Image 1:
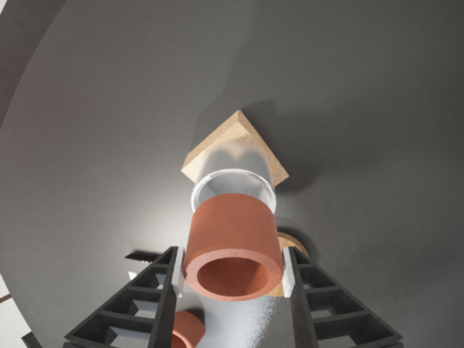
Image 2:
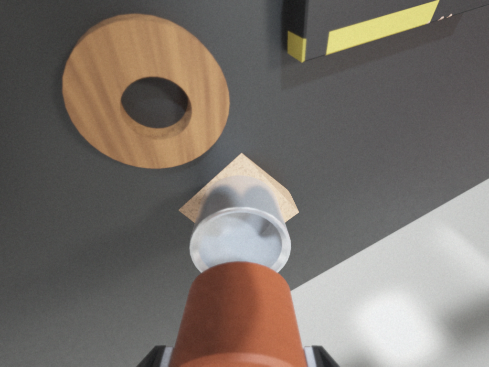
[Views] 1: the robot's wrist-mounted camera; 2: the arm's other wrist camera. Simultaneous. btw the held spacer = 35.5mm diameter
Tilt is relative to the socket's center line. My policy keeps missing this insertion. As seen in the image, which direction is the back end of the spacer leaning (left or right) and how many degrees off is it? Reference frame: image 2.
Left, 2 degrees
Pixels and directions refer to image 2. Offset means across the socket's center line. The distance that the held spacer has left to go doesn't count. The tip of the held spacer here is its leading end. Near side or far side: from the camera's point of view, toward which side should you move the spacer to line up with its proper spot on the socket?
Near side
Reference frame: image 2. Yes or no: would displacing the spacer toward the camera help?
Yes
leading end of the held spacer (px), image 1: (233, 226)
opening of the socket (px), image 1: (233, 206)
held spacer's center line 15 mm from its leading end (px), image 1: (233, 254)
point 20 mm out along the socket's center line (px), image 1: (232, 235)
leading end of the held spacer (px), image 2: (239, 299)
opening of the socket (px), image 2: (240, 251)
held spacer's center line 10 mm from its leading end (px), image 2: (239, 328)
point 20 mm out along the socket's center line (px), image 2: (241, 293)
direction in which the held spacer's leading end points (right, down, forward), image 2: [0.00, -0.43, 0.90]
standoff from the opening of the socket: 18.9 mm
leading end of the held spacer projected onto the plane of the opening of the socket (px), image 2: (239, 259)
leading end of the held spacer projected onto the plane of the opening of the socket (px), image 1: (234, 199)
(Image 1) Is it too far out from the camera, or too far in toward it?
Too far in toward the camera, 4.3 mm.
